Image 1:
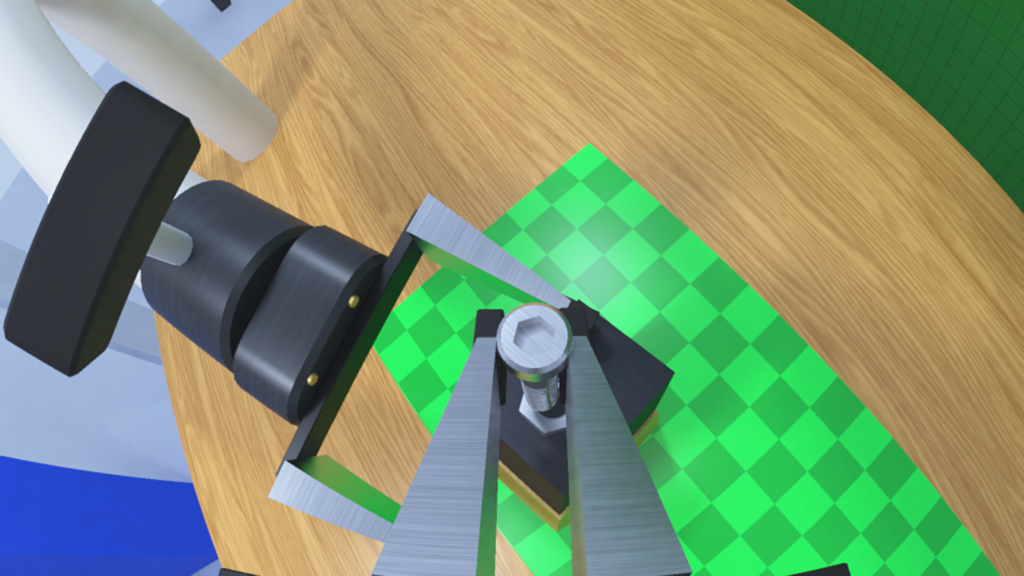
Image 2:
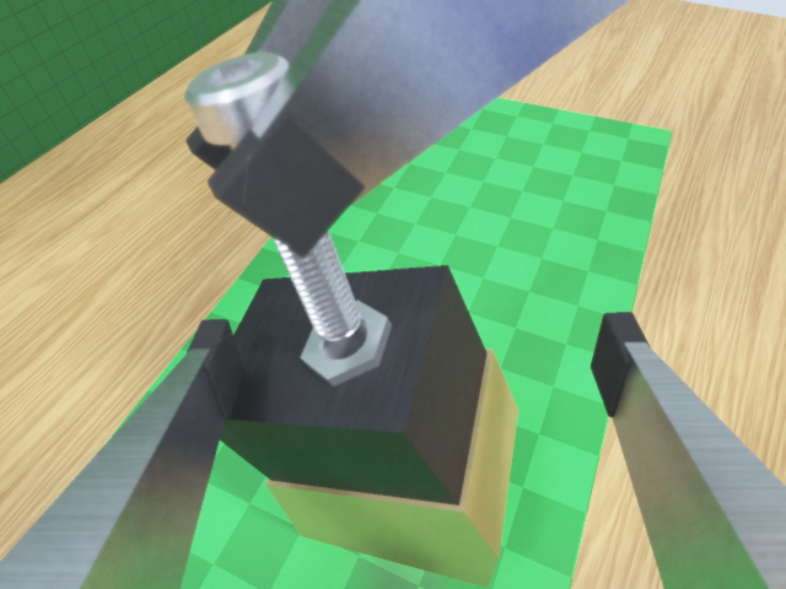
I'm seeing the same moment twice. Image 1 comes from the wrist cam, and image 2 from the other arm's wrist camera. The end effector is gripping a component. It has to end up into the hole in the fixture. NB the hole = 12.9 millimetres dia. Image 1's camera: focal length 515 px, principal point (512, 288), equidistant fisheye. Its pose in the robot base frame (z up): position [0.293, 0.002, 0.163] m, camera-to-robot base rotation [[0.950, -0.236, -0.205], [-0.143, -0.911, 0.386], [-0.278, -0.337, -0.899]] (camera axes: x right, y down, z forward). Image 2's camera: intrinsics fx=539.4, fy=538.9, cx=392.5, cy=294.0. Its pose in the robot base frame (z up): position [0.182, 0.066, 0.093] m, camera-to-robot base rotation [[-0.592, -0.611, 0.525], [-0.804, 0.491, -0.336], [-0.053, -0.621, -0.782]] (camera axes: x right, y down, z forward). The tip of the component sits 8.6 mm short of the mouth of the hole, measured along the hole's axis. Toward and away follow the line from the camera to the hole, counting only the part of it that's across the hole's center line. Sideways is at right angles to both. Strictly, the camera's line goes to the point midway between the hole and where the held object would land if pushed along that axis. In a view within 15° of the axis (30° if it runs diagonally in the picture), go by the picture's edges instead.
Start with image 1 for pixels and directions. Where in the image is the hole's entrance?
(552, 401)
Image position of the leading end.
(541, 395)
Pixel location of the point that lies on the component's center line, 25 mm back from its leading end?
(539, 377)
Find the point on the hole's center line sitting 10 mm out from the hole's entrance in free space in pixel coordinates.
(553, 390)
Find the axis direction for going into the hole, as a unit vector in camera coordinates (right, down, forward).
[0.05, 0.57, 0.82]
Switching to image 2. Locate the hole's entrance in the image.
(343, 337)
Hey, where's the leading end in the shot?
(338, 324)
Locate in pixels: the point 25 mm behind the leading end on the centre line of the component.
(306, 247)
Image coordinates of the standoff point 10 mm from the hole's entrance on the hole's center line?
(326, 314)
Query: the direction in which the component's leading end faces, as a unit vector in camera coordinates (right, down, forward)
[0.21, 0.71, 0.67]
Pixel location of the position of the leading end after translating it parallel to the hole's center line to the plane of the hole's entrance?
(352, 344)
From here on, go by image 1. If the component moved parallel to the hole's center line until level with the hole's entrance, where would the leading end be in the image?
(541, 404)
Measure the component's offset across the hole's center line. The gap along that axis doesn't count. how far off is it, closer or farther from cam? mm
closer, 1 mm
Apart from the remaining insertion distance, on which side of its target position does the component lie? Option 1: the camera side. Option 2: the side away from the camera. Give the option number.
1
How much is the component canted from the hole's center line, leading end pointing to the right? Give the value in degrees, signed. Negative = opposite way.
1.4
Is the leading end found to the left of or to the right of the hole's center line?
left
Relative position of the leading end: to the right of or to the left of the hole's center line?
left
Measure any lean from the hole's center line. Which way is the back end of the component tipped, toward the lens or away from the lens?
Toward the lens
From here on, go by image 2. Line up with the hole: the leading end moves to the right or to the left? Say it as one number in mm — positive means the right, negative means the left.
-1
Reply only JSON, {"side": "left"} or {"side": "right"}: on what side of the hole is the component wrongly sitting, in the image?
{"side": "right"}
